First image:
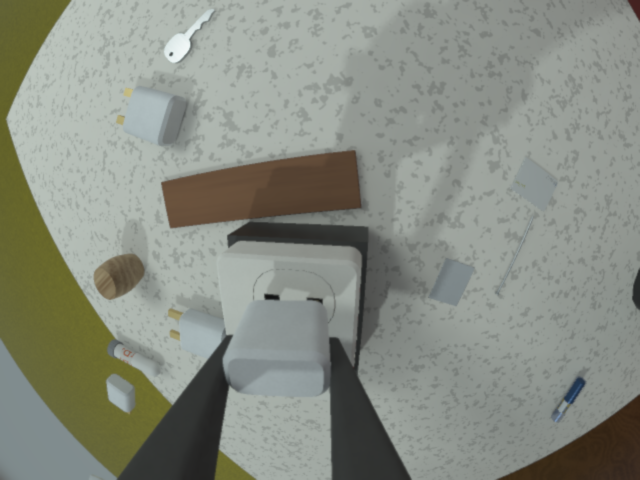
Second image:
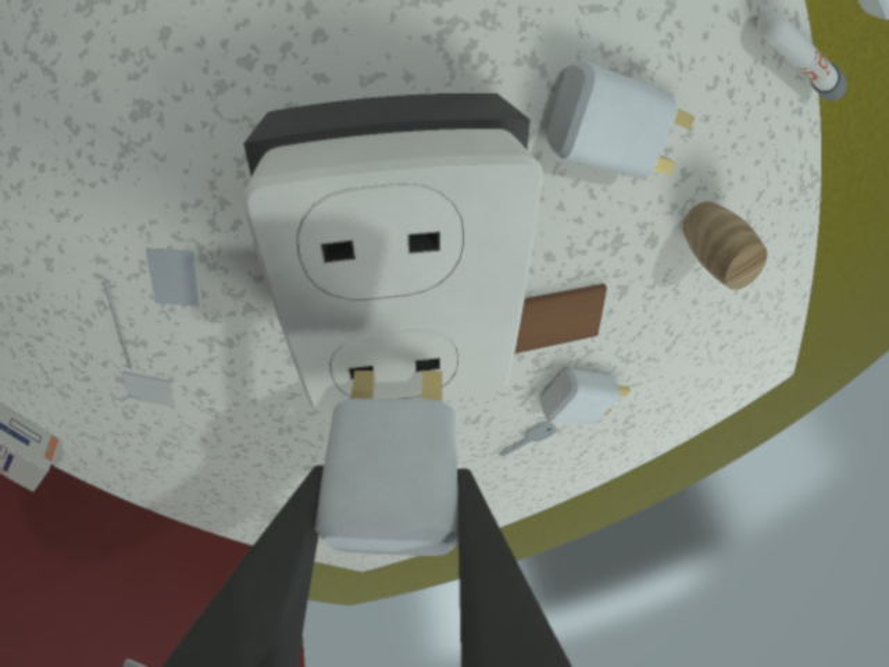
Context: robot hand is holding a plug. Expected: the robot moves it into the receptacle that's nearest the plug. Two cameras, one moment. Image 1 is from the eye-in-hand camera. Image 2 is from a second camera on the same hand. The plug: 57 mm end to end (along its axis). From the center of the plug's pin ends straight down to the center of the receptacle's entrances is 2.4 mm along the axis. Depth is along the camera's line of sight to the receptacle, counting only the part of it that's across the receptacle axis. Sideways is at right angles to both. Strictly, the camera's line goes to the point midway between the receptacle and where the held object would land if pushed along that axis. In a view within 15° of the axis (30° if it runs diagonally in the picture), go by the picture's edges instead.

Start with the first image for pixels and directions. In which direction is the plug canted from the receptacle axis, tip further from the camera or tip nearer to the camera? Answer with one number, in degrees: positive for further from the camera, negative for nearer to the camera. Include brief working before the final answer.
Tip at (289,303)
50 mm back along its center line: (277,366)
If it were straight, that would be at (256,367)
The difference has a component of 9.7 px nearer to the camera
At about 1.96 px/mm, that's 9.7 / 1.96 = 4.9 mm
Its tail end leans asin(4.9 / 50) = 6° that way, so its tip points further from the camera
Final answer: 6

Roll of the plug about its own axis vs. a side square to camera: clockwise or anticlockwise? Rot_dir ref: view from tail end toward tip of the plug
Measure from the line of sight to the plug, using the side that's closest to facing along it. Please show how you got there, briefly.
Across its tip, its midline runs from (261,303) to (318,303)
Square to the camera, that would run from (261,297) to (317,309)
So it's rolled about 12° anticlockwise
Final answer: anticlockwise

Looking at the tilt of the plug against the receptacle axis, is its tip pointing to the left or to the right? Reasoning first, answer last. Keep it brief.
Tip at (289,303)
50 mm back along its center line: (277,366)
If it were straight, that would be at (256,367)
The difference has a component of 18.3 px to the right
At about 2.83 px/mm, that's 18.3 / 2.83 = 6.5 mm
Its tail end leans asin(6.5 / 50) = 7° that way, so its tip points to the left
Final answer: left
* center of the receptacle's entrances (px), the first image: (293,301)
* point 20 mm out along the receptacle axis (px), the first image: (282,322)
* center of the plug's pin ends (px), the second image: (398,373)
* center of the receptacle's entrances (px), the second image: (394,368)
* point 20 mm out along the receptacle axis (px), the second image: (400,419)
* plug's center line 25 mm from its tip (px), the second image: (393,441)
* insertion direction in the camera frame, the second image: [-0.16, -0.71, 0.68]
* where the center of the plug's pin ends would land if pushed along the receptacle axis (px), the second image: (398,368)
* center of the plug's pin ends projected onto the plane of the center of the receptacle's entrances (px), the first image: (290,301)
